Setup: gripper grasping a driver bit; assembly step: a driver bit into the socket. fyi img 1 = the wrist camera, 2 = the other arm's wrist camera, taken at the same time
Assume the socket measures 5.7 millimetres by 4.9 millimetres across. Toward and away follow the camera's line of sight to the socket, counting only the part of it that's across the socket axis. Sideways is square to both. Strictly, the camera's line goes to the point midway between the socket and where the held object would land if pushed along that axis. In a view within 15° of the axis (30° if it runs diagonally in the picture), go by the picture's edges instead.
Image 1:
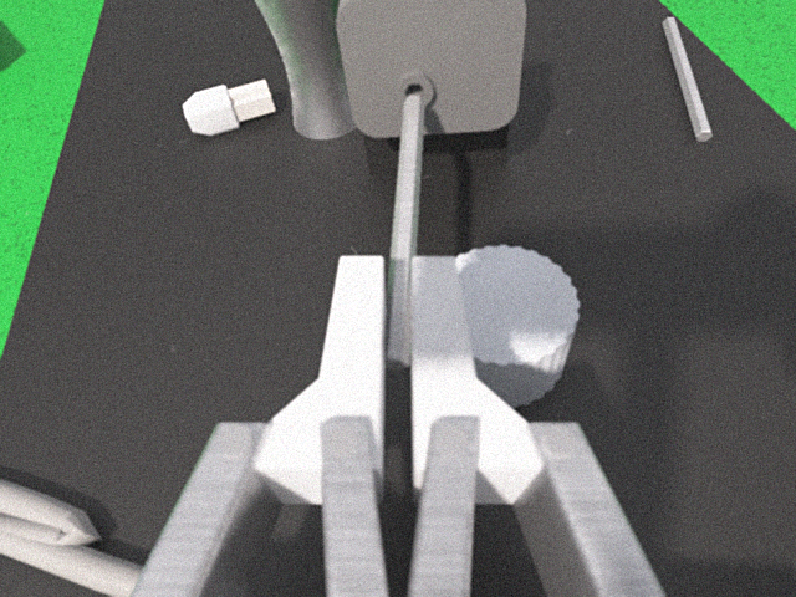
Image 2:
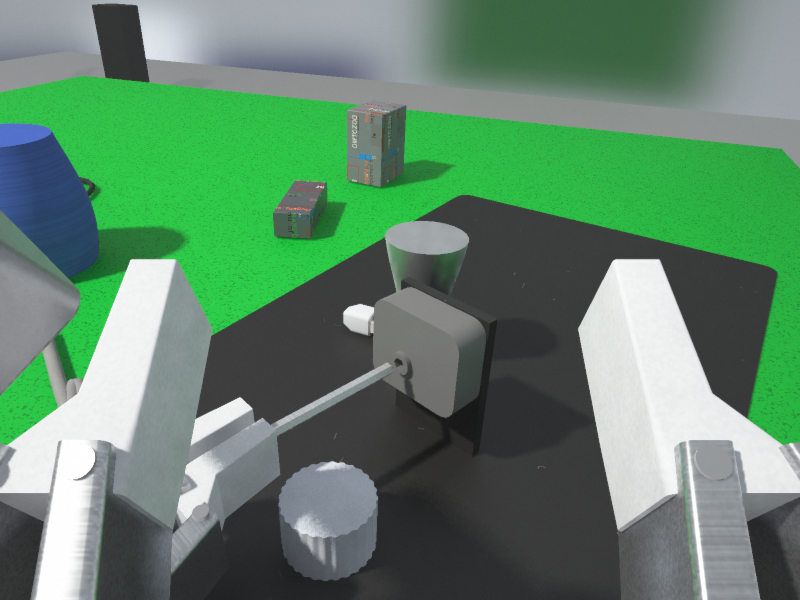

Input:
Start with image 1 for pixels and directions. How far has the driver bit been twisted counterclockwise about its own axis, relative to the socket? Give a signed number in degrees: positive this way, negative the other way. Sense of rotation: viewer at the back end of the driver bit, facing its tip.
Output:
-5
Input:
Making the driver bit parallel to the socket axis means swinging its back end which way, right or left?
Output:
right
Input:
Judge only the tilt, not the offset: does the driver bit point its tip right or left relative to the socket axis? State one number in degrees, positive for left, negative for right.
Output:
-3
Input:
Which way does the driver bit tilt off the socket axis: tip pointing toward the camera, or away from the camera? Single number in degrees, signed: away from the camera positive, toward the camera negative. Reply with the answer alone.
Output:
-3
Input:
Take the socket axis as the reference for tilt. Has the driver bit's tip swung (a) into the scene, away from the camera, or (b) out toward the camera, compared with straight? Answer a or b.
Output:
b
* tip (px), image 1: [414, 102]
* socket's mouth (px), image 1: [414, 92]
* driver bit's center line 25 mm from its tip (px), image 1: [409, 170]
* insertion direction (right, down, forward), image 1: [0.02, -0.80, 0.59]
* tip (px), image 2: [389, 368]
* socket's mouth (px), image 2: [399, 364]
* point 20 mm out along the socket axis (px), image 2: [362, 384]
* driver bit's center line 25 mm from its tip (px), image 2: [339, 395]
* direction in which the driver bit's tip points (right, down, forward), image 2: [0.74, -0.35, 0.57]
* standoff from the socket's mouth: 5.4 mm
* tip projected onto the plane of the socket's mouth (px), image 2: [399, 362]
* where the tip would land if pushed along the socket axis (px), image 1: [414, 89]
